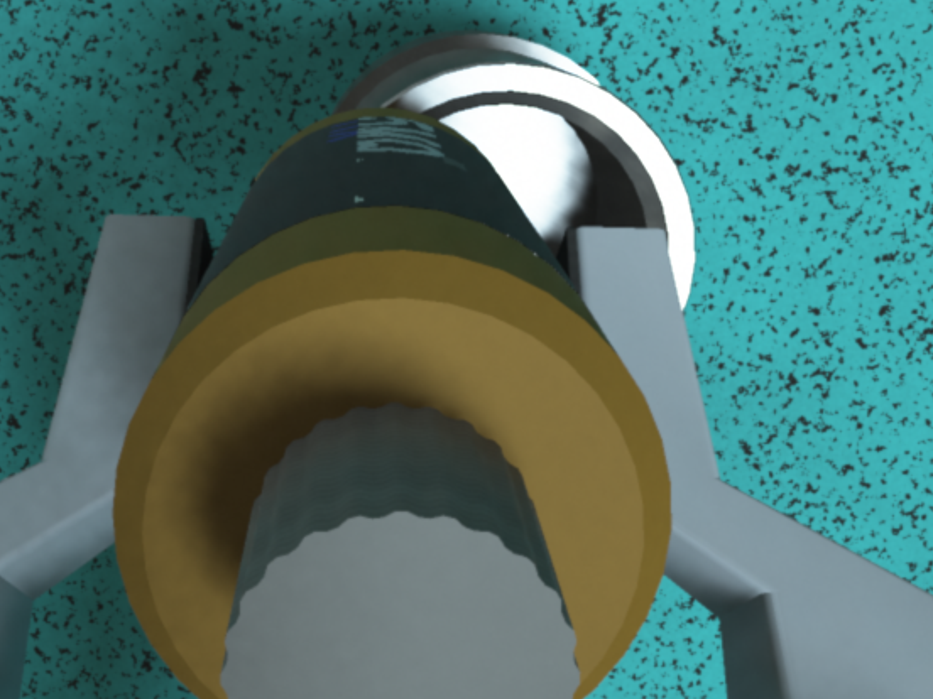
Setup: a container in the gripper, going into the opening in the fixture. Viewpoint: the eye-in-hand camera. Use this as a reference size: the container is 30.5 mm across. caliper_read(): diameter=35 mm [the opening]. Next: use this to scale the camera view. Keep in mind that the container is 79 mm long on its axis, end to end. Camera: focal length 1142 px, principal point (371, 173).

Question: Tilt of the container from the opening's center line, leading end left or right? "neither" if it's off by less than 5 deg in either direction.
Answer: neither
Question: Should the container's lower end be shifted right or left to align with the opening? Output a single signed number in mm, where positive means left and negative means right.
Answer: -15
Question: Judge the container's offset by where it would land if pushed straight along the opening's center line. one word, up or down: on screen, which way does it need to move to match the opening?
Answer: down
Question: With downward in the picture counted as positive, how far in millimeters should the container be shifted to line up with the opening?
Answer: +3 mm
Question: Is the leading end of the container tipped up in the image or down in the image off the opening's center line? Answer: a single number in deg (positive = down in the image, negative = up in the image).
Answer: -1
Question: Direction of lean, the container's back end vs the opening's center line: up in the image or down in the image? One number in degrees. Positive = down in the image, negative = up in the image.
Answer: 1
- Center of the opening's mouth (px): (503, 255)
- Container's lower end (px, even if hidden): (378, 242)
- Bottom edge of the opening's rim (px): (500, 398)
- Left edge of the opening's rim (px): (354, 255)
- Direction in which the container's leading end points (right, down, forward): [-0.01, -0.18, 0.98]
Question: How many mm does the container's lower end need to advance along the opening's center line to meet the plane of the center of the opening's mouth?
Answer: Hard to tell when looking along the axis: probably 0 to 12 mm. A side view would help.
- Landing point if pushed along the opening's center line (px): (378, 229)
